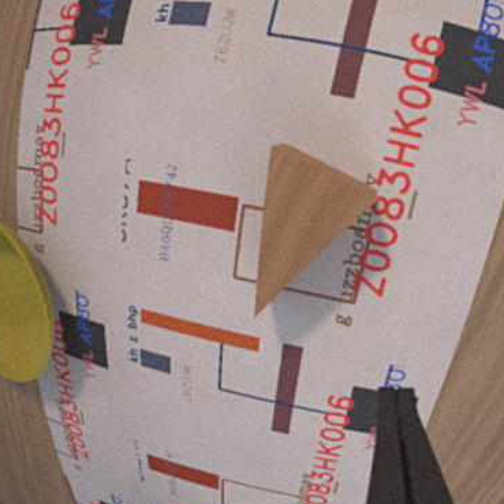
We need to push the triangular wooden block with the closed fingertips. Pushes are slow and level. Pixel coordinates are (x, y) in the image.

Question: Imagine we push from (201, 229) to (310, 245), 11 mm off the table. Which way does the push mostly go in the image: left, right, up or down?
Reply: right

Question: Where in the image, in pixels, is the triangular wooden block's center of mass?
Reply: (303, 217)

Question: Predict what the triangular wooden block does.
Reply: It slides, and turns counterclockwise by about 35° (seen from above).
